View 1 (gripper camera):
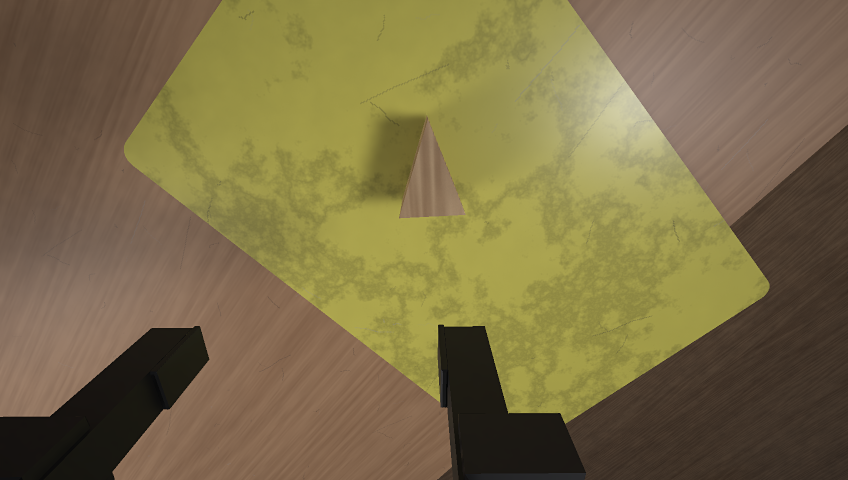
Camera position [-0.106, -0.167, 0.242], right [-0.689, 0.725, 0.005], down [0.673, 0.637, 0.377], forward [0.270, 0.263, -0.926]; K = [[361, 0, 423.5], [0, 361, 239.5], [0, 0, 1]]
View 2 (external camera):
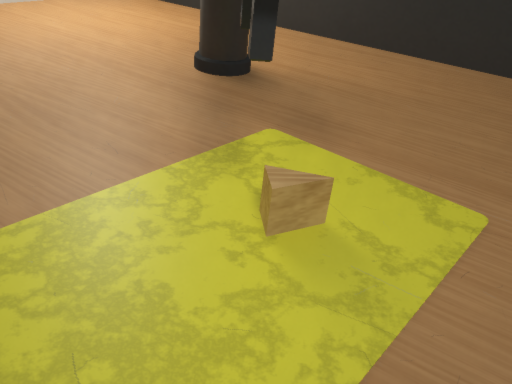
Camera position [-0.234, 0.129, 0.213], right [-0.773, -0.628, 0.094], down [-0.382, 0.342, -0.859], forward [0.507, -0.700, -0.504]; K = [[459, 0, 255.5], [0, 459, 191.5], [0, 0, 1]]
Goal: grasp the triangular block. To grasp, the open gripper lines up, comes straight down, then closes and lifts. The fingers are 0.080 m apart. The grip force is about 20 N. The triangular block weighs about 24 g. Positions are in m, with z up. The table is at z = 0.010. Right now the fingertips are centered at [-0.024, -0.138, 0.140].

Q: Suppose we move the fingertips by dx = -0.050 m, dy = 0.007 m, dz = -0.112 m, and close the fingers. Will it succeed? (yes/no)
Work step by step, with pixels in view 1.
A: Open fingertips: [362, 180] and [496, 179]
Their height above the table: 0.018 m
Way in: clear.
The fingers overlap it by 0.024 m from their tips.
Width at the pads: 0.030 m
Once gripped, the pads press on it about 20° from head-on.
Weight: about 24 g
Center of mass: [430, 177], 0.002 m horizontally from the middle of where it's gripped
The pads can hold that.
Answer: yes

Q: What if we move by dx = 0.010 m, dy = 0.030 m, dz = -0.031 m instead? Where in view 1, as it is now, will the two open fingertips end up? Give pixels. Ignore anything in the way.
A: [291, 349] and [467, 348]
